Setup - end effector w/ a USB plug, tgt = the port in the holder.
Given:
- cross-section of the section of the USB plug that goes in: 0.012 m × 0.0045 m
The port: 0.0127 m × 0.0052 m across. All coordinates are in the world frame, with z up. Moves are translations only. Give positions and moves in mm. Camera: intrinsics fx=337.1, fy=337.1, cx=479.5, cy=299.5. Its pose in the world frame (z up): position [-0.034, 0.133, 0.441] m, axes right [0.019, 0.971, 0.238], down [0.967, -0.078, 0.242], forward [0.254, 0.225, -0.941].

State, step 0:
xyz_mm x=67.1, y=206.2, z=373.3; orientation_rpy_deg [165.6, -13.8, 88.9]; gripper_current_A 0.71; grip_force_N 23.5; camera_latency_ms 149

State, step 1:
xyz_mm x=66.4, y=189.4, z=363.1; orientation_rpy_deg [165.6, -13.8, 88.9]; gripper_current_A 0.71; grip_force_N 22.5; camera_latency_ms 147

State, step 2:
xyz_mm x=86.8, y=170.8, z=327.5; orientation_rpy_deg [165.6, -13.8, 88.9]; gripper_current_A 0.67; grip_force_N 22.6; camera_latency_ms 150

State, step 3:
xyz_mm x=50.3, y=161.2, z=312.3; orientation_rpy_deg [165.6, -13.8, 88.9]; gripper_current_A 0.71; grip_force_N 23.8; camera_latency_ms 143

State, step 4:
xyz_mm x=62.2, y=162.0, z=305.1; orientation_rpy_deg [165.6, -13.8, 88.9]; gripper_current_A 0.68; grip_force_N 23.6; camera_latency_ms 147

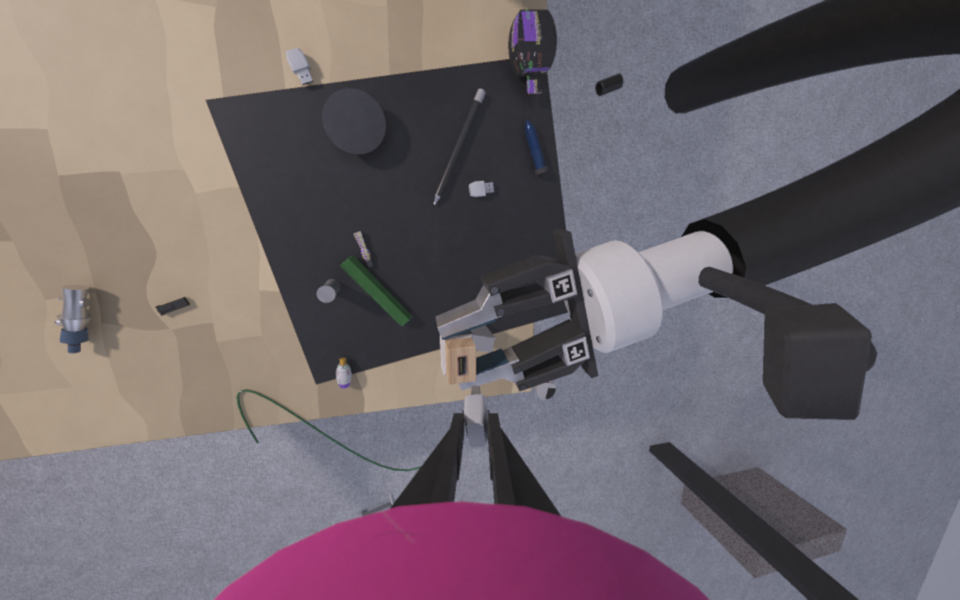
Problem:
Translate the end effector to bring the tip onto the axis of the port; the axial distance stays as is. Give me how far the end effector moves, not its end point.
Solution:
x=-1.0, y=-1.6, z=0.1
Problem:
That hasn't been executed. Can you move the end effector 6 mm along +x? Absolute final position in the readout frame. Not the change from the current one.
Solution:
x=68.2, y=162.0, z=305.1
